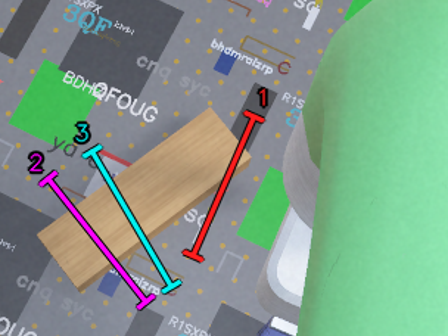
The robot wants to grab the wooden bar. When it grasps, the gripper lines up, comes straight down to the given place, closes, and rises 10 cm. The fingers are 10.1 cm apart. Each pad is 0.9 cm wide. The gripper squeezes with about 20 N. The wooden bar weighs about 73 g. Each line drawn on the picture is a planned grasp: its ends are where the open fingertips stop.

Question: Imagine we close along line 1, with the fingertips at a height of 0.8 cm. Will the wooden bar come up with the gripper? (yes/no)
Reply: no
